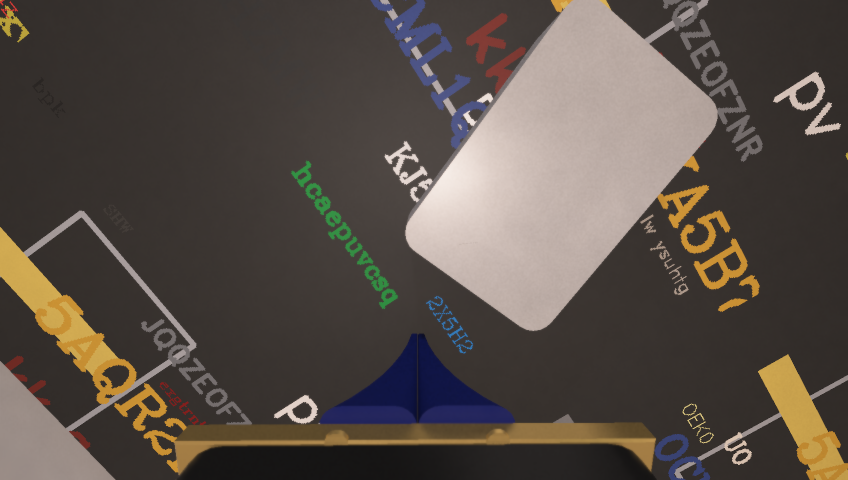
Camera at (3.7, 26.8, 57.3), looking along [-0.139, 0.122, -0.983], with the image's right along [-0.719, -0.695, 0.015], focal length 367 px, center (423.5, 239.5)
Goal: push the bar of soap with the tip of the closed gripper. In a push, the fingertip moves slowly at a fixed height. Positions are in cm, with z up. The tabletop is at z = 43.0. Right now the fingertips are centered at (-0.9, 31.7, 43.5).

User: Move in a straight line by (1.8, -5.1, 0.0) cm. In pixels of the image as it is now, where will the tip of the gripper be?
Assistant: (477, 218)

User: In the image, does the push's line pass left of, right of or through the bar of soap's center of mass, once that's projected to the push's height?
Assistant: Left of it

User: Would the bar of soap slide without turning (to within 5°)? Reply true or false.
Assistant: false
